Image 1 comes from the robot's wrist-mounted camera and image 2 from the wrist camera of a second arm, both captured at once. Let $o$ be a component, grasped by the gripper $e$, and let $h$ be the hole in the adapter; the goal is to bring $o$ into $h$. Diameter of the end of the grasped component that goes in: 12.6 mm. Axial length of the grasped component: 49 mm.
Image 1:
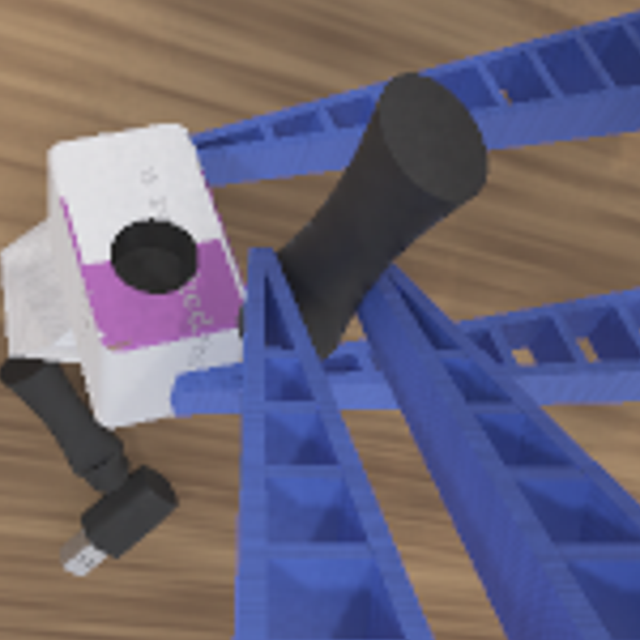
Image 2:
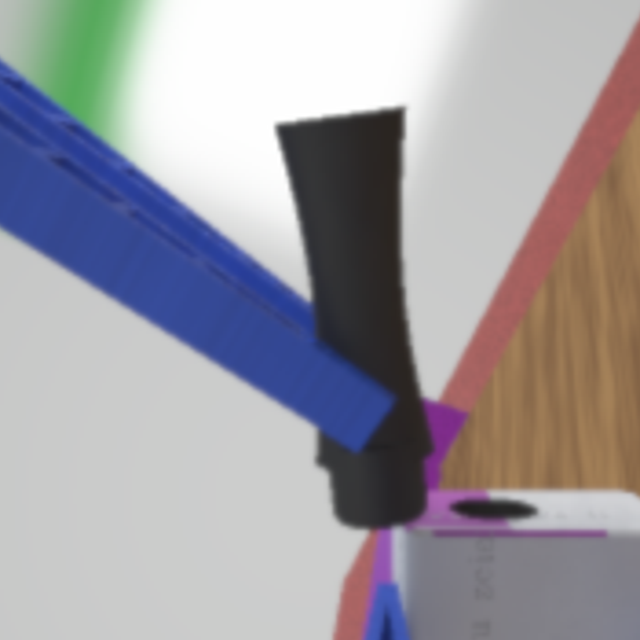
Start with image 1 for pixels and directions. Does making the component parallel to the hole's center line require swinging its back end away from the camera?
yes
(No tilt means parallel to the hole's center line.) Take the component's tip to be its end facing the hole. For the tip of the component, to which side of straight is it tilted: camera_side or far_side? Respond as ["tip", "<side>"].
["tip", "far_side"]
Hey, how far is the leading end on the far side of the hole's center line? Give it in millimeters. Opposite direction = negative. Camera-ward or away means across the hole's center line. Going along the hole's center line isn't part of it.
-9
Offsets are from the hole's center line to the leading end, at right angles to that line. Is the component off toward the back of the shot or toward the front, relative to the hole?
Toward the front
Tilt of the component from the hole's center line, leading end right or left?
left
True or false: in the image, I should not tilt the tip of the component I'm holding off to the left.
True
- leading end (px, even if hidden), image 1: [280, 329]
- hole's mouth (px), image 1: [154, 255]
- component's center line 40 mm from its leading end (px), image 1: [397, 180]
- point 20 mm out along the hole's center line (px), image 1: [164, 173]
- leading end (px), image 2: [381, 511]
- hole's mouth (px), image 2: [493, 508]
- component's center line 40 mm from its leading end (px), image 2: [347, 196]
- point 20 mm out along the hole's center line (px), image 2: [499, 369]
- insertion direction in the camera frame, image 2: [0.00, 0.97, 0.24]
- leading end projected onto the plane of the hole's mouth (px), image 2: [380, 533]
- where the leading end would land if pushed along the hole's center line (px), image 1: [277, 340]
